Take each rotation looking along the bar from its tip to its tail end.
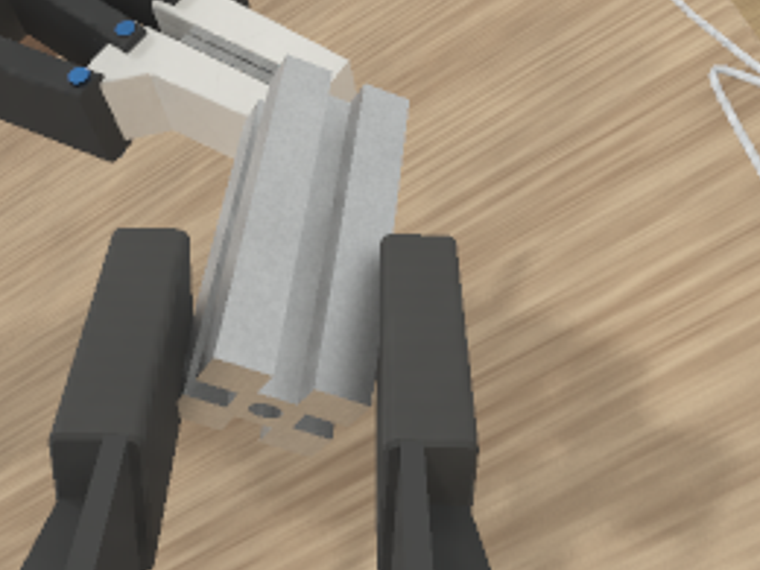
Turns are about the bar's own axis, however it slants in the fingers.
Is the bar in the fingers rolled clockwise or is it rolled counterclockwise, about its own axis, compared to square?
Counterclockwise
